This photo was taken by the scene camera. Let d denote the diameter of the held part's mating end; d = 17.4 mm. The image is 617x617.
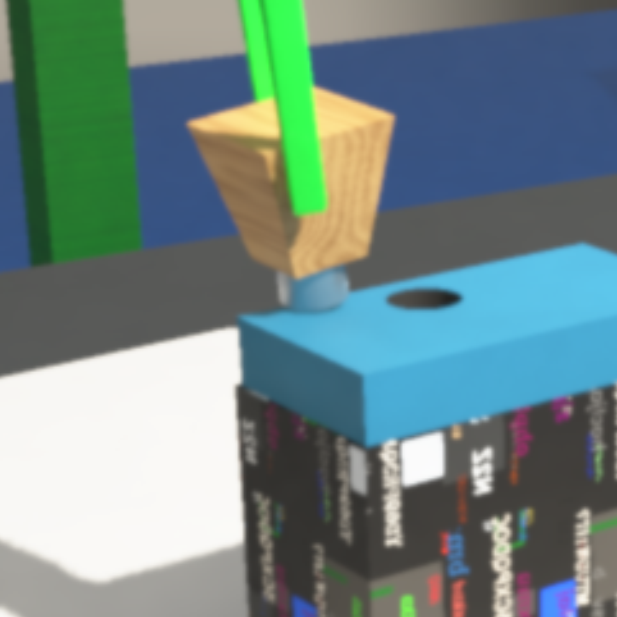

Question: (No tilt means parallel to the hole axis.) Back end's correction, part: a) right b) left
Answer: a
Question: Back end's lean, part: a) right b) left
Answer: b
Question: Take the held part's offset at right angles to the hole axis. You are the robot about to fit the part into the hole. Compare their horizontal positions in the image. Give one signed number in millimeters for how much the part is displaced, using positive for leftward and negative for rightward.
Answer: +28 mm
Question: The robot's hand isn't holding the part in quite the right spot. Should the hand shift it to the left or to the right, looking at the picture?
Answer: It should shift it to the right.
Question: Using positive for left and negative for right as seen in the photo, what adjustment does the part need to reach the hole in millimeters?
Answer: -28 mm
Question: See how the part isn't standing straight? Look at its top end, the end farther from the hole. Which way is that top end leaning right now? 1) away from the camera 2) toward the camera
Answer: 2
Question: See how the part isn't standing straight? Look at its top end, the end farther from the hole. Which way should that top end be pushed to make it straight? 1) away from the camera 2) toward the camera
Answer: 1
